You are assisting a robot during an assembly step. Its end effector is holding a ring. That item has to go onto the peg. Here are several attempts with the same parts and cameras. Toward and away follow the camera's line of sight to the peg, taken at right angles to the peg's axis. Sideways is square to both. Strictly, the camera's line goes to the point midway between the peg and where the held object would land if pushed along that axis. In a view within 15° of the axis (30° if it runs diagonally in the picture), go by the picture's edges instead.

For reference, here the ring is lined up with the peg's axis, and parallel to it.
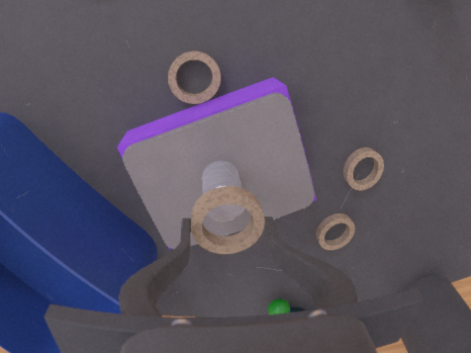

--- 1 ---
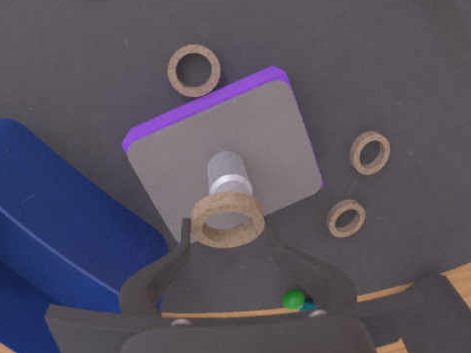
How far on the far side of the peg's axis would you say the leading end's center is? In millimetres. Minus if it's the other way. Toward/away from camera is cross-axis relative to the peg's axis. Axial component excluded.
3
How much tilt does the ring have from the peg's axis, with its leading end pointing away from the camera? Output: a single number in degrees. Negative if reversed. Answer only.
-18

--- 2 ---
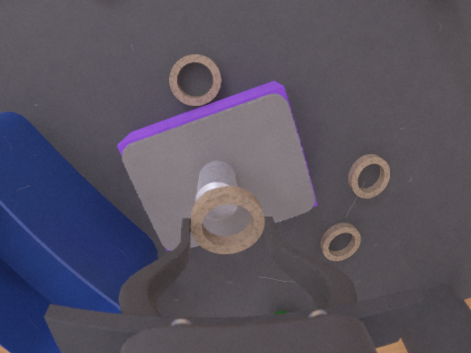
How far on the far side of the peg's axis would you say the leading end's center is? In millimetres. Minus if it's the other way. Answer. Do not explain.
3
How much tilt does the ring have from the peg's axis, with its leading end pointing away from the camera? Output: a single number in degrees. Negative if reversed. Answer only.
-4

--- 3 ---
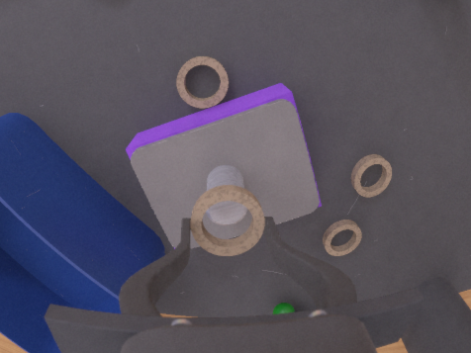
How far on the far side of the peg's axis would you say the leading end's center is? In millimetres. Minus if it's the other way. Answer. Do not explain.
-3
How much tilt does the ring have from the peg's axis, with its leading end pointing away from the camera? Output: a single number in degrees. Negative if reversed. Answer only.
9

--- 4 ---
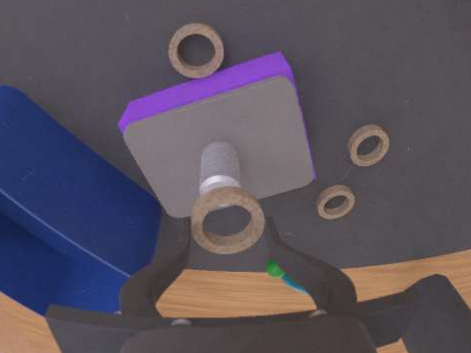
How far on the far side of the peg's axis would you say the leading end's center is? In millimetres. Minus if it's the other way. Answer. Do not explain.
0
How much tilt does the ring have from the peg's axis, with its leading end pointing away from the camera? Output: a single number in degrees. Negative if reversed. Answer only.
13

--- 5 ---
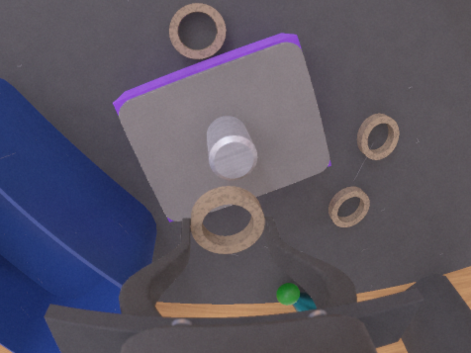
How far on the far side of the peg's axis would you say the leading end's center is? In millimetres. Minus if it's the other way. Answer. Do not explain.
26
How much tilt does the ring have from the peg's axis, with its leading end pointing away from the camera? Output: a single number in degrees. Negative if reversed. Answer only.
0

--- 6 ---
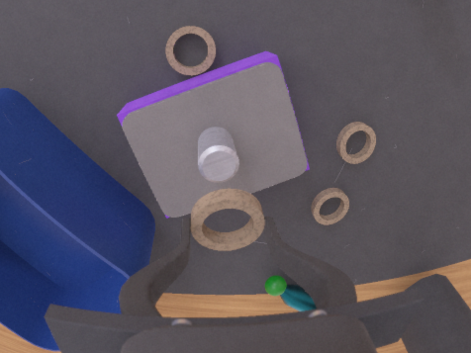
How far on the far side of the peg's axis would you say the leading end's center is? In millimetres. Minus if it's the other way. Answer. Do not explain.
14
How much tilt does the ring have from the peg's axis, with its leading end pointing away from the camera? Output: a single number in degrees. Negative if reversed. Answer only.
-9

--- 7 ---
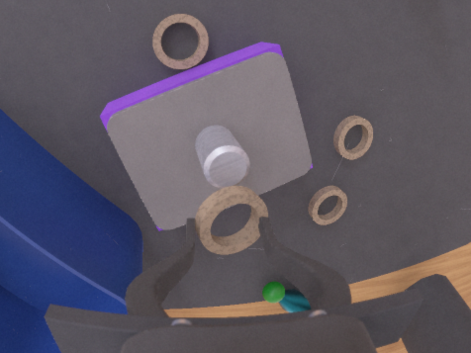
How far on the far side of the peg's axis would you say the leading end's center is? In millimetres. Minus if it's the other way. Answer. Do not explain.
20
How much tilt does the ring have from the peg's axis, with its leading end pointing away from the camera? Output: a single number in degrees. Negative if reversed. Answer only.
-4
